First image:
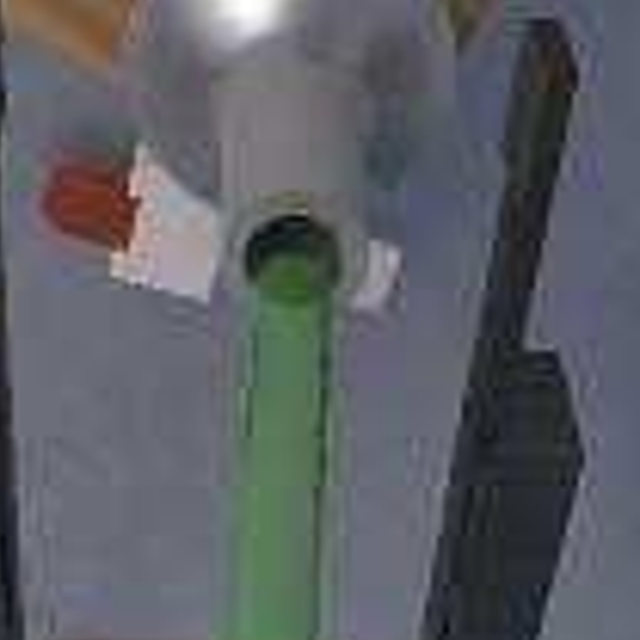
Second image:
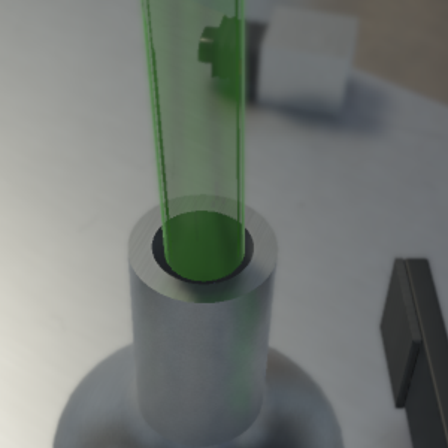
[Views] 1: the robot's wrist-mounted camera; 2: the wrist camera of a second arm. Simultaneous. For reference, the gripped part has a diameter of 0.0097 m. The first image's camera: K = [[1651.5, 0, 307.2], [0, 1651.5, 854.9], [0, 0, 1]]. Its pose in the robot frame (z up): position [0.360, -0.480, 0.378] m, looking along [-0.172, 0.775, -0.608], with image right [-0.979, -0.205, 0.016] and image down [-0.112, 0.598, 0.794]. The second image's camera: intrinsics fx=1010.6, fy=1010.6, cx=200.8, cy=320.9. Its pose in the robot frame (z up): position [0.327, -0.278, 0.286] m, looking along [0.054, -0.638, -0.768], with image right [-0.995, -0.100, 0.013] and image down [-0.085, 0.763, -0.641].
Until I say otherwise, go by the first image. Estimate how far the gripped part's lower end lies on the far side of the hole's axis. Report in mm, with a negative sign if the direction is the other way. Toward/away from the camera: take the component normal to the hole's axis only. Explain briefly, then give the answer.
The first image: tip at [293, 289], hole at [294, 261]
The second image: tip at [204, 250], hole at [202, 246]
Let g be the gap along the axis, d the offset away from the first image's camera, and s the offset to the right in the first image
s ≈ -0.1 mm
In the first image it looks 3.2 mm out along the axis: 0.54 g + 0.84 d = 3.2
In the second image it looks -0.5 mm out along the axis: 0.7 g - 0.71 d + 0.09 s = -0.5
Solving: g = 1.9 mm, d = 2.6 mm
Answer: 2.6
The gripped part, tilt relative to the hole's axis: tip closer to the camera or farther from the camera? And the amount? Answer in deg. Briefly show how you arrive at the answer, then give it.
Tip at [293, 289]
50 mm back along its center line: [274, 577]
If it were straight, that would be at [298, 567]
The difference has a component of 10.7 px farther from the camera
At about 7.04 px/mm, that's 10.7 / 7.04 = 1.5 mm
Its back end leans asin(1.5 / 50) = 2° that way, so its tip points closer to the camera
Answer: Closer, 2°
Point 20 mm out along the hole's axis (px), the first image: [295, 361]
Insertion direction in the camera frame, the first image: [-0.02, -0.79, 0.61]
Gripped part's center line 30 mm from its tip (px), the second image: [194, 44]
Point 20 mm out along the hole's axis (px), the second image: [205, 117]
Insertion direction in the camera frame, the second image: [-0.01, 0.64, 0.77]
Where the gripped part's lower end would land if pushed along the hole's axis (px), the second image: [204, 261]
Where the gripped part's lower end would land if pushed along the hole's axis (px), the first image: [293, 280]
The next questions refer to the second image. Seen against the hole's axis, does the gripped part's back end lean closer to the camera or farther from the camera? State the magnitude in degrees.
Closer, 2°
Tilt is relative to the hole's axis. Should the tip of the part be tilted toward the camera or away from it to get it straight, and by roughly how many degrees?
Toward the camera, 2°
